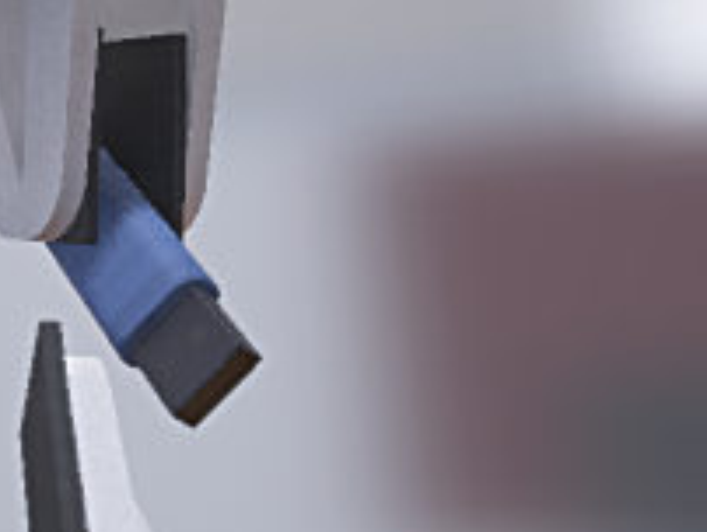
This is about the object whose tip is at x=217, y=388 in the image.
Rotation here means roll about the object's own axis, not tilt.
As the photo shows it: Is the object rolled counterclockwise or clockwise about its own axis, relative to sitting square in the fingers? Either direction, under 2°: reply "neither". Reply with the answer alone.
clockwise
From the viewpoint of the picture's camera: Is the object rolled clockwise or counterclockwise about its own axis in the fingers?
clockwise
